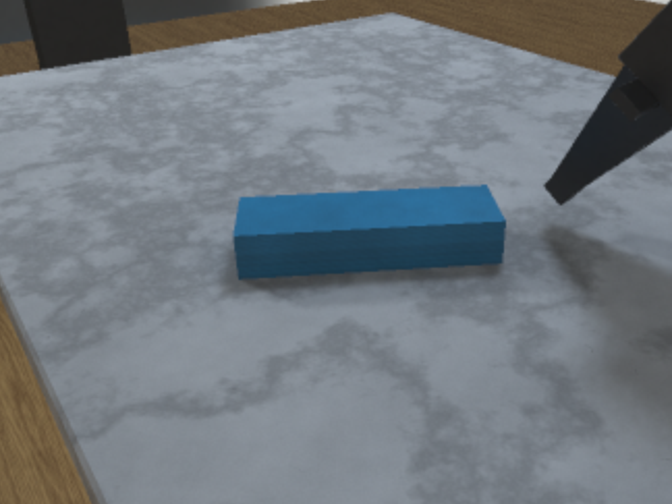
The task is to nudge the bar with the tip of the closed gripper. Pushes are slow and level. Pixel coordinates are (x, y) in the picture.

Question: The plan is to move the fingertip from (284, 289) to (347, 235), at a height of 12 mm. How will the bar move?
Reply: It slides, and turns clockwise by about 15° (seen from above).
